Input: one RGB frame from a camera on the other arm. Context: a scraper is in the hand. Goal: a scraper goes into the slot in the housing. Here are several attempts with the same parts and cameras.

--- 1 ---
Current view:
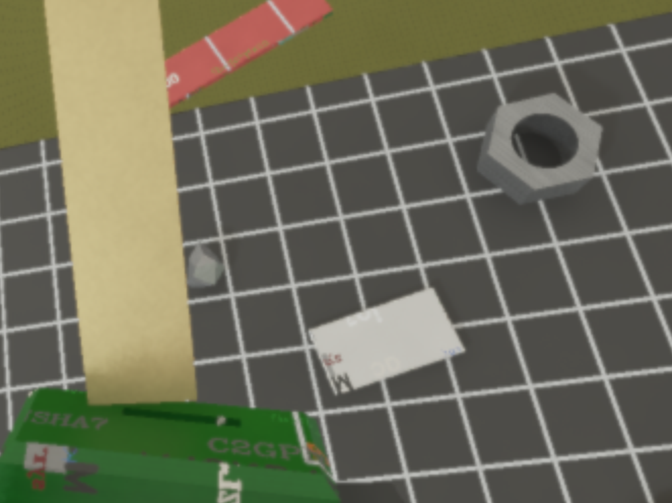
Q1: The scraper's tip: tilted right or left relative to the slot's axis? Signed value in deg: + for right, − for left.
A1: 8
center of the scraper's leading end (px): (142, 401)
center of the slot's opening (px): (181, 417)
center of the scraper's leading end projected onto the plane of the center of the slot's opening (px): (142, 410)

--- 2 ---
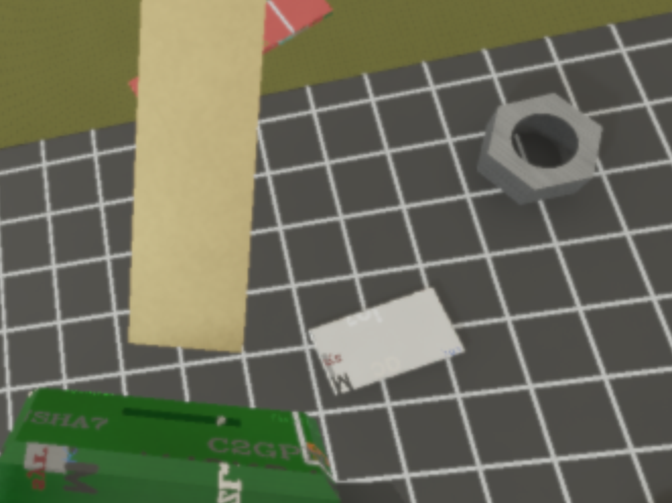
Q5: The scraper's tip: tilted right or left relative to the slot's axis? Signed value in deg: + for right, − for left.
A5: 0
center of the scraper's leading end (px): (185, 346)
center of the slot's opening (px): (181, 417)
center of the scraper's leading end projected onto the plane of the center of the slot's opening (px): (181, 417)

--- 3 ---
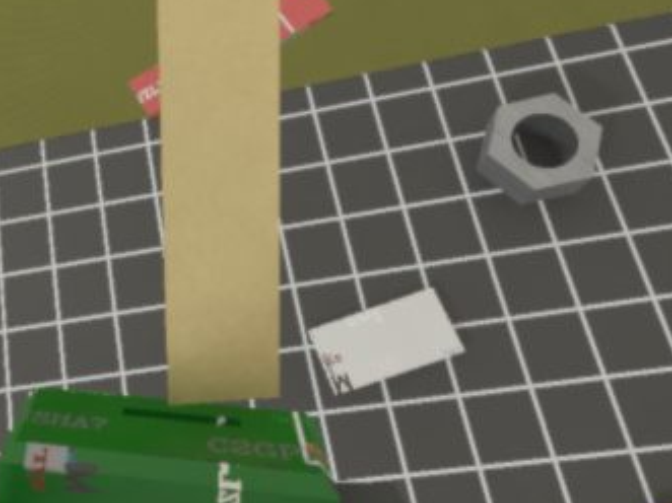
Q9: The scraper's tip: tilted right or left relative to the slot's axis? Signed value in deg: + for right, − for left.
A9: 4
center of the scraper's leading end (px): (223, 400)
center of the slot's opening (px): (181, 417)
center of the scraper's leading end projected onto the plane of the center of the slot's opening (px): (222, 417)

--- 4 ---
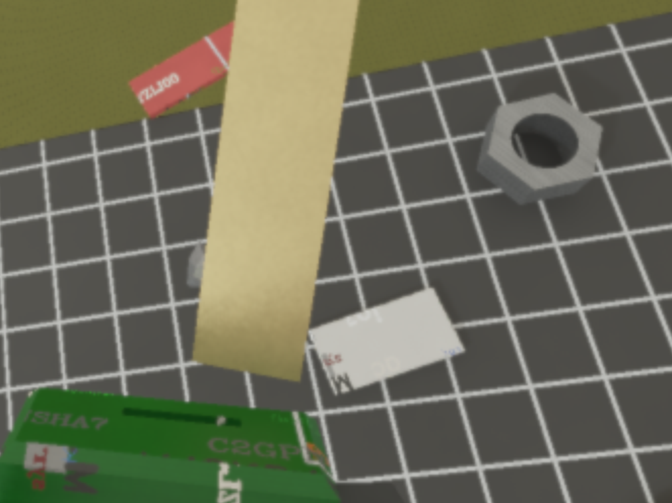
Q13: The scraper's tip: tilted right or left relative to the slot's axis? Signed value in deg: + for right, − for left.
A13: -4
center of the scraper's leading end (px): (245, 370)
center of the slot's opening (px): (181, 417)
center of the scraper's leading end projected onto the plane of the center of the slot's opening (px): (243, 400)

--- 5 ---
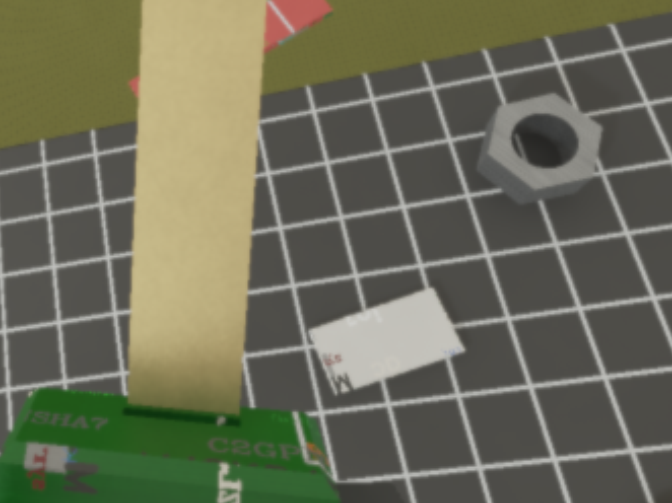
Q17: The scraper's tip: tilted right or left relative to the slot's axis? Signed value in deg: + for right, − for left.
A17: 0
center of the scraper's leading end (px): (182, 408)
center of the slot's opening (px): (181, 417)
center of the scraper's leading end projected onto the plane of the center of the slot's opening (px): (182, 416)

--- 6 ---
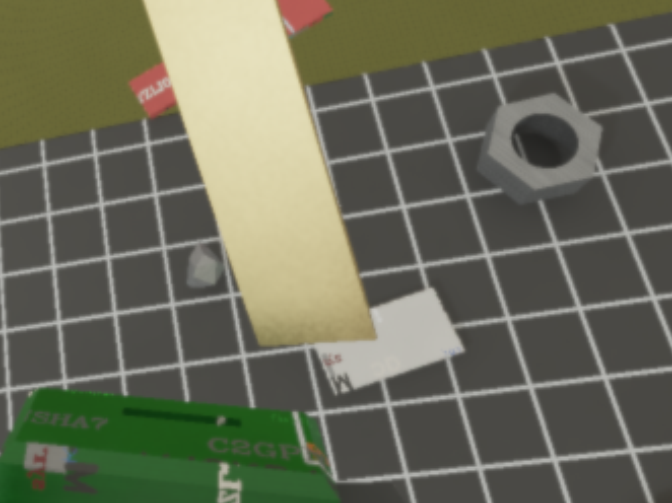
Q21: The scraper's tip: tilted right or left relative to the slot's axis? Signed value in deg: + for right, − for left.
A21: 20
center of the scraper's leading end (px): (316, 342)
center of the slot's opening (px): (181, 417)
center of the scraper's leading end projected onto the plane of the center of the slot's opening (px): (308, 439)

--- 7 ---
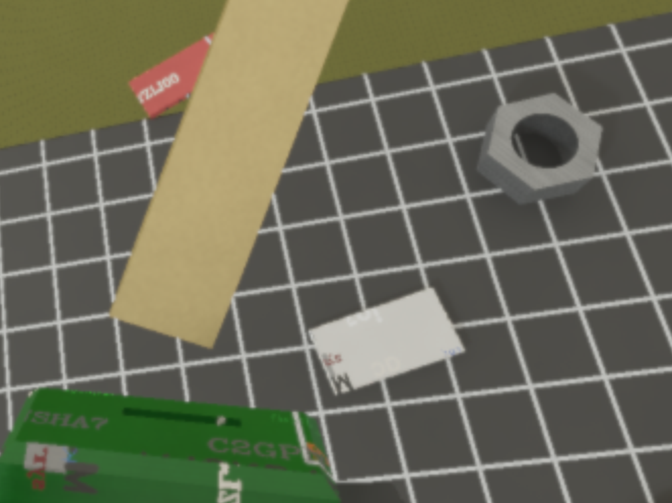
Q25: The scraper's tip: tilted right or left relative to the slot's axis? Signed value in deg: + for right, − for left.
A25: -18
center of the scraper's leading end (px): (160, 331)
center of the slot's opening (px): (181, 417)
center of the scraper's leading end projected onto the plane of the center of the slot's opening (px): (156, 416)

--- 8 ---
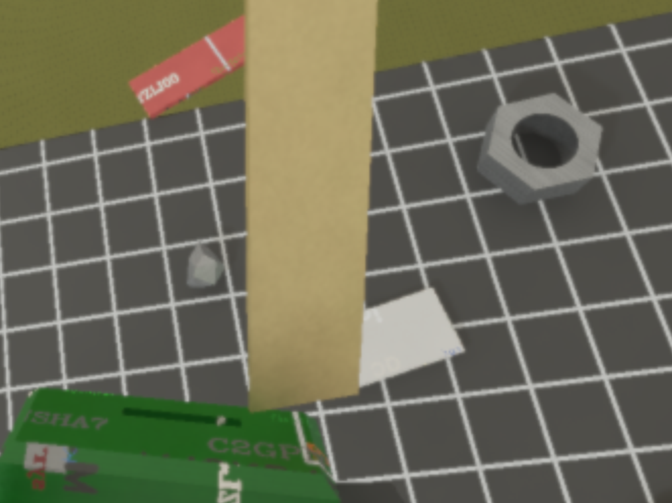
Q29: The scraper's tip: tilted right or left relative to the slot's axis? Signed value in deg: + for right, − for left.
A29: 4
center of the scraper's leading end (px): (304, 401)
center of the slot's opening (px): (181, 417)
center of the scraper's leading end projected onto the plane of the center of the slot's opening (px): (301, 429)
